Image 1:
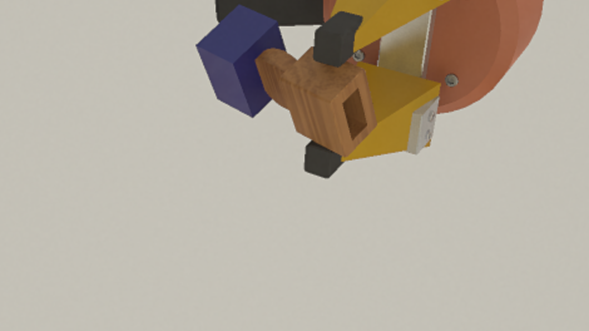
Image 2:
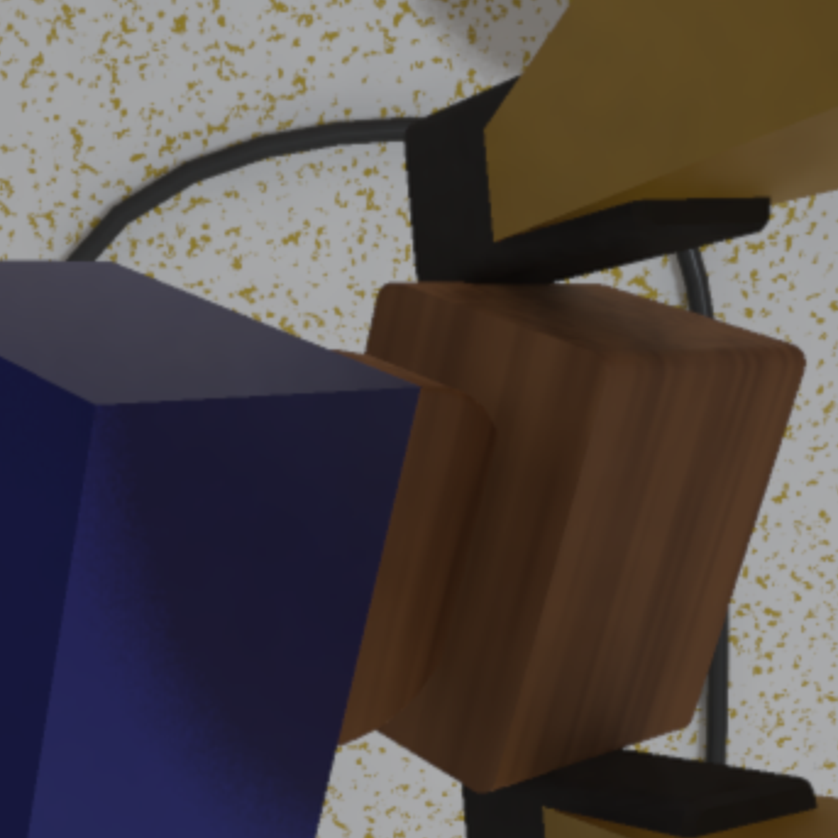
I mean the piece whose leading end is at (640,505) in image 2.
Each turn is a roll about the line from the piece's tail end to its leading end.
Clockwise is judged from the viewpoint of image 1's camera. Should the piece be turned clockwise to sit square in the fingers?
yes

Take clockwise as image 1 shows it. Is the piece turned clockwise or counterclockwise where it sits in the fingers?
counterclockwise

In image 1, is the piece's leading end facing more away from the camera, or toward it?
toward

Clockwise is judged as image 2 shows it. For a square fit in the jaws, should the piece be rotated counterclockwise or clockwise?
counterclockwise
